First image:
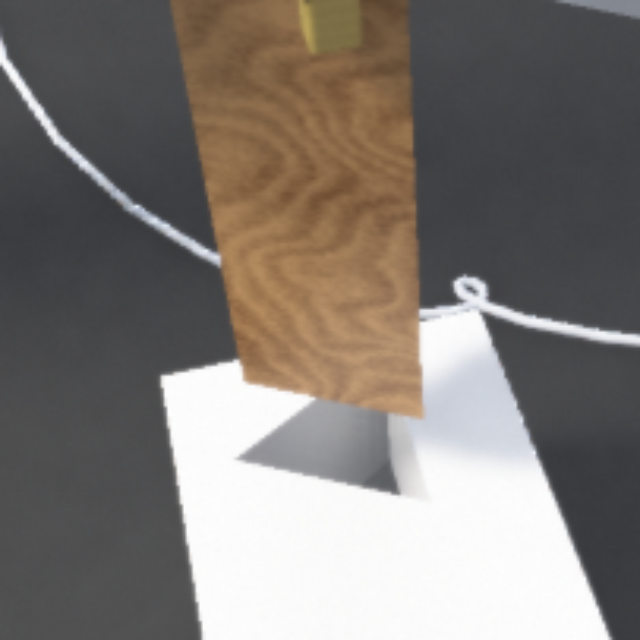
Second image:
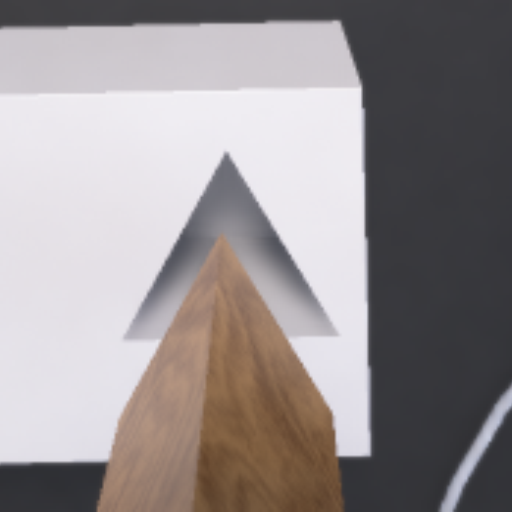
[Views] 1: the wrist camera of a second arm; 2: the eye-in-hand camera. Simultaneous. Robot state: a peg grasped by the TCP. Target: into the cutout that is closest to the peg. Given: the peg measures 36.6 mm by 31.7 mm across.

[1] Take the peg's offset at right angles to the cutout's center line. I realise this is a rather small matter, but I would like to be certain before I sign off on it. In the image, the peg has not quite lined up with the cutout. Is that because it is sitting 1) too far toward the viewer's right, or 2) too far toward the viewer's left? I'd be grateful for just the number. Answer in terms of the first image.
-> 1

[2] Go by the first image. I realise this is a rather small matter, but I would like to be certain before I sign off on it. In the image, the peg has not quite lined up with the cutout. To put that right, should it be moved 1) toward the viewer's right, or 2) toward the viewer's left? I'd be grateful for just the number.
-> 2
